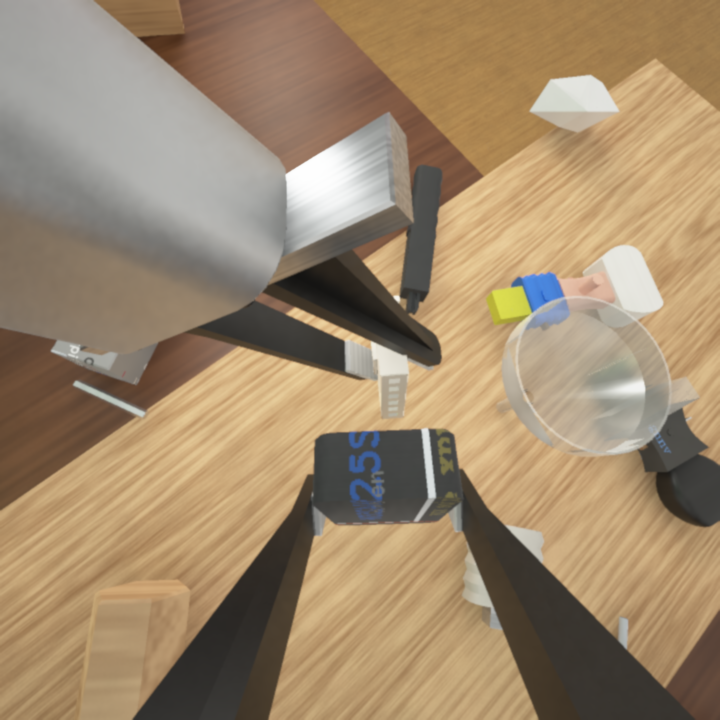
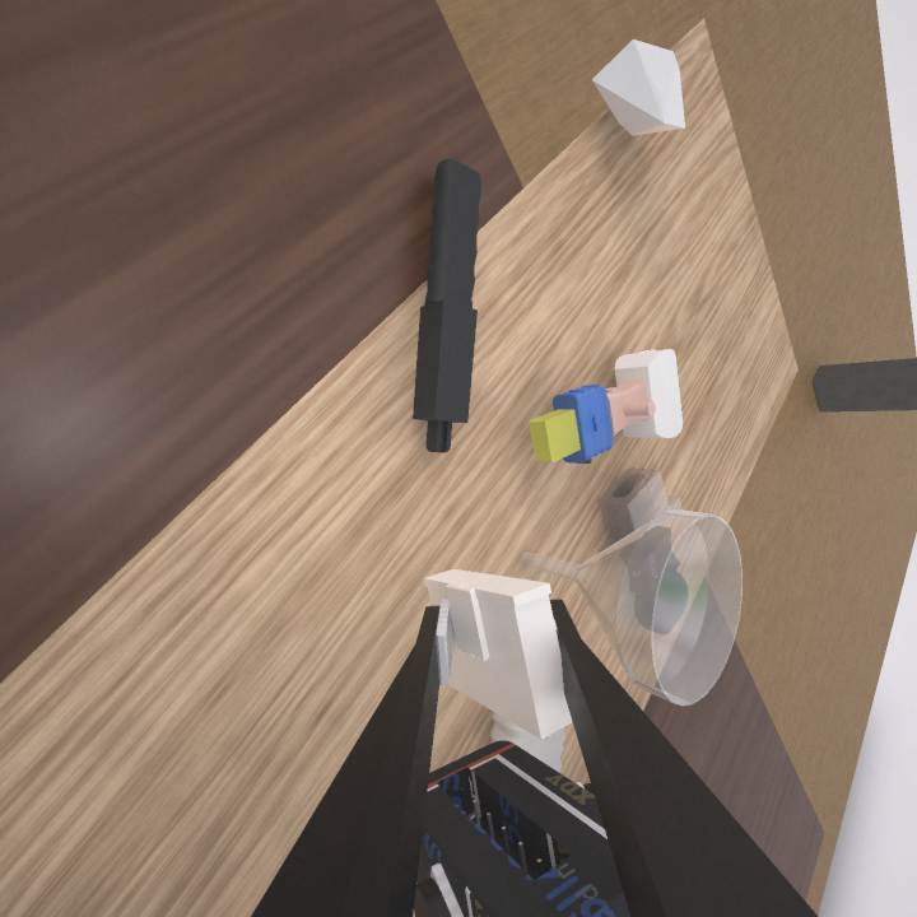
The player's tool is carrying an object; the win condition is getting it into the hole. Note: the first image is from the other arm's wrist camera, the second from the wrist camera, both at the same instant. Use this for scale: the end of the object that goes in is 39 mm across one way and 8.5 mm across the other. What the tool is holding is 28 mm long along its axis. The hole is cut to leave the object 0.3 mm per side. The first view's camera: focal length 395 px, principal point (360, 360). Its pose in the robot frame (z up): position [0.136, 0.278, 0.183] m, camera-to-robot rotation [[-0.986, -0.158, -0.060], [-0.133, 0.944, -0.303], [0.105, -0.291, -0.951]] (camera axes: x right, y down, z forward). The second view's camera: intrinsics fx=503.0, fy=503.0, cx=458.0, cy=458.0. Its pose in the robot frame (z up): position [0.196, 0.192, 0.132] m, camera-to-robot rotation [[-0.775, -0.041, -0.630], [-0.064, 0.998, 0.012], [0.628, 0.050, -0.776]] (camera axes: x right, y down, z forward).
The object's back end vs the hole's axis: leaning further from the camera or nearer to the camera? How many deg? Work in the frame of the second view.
Nearer, 1°
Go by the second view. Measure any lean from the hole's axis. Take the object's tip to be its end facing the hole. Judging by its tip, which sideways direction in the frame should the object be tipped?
Left
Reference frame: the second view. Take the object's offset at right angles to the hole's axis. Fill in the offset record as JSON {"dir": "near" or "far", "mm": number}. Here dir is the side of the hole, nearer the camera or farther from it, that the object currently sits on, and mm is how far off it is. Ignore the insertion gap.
{"dir": "far", "mm": 4.7}
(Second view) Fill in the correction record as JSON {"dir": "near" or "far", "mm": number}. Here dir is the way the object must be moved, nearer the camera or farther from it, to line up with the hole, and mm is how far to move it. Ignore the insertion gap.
{"dir": "near", "mm": 4.7}
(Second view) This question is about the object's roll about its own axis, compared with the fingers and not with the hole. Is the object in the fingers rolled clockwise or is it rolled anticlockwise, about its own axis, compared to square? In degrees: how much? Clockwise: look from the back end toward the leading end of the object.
Anticlockwise, 32°
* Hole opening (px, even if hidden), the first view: (374, 461)
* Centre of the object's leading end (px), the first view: (393, 399)
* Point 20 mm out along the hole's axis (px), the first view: (371, 401)
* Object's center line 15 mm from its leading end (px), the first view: (388, 360)
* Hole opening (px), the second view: (494, 813)
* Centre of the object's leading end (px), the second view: (502, 701)
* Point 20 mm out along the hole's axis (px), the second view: (479, 719)
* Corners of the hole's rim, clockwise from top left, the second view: (435, 782), (467, 766), (572, 854), (534, 880)
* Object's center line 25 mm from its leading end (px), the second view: (480, 592)
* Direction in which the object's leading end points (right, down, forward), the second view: [0.20, 0.98, -0.03]
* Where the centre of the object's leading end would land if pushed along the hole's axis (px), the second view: (518, 795)
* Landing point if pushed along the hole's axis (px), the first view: (397, 461)
